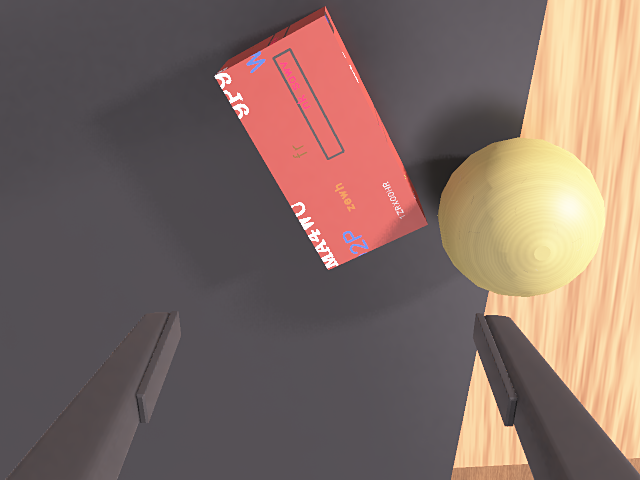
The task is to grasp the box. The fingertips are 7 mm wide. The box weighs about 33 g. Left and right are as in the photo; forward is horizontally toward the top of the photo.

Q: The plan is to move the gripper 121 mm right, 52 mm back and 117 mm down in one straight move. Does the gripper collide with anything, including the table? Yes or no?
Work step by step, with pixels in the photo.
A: Path of the gripper's tip: [326, 323] to [605, 280]
Height above the table: 138 mm to 21 mm
After 134 mm, a finger hits the ball at [476, 278].
Answer: Yes

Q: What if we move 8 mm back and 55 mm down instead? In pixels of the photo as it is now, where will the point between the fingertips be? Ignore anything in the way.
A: [327, 251]

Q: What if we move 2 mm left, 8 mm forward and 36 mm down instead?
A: [318, 231]

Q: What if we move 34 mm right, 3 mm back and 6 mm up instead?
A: [477, 349]

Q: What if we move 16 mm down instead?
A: [326, 290]

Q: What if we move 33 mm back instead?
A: [326, 432]

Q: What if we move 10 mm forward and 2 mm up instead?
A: [327, 290]

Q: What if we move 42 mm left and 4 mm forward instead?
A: [146, 306]

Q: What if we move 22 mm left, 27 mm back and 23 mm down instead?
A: [251, 359]
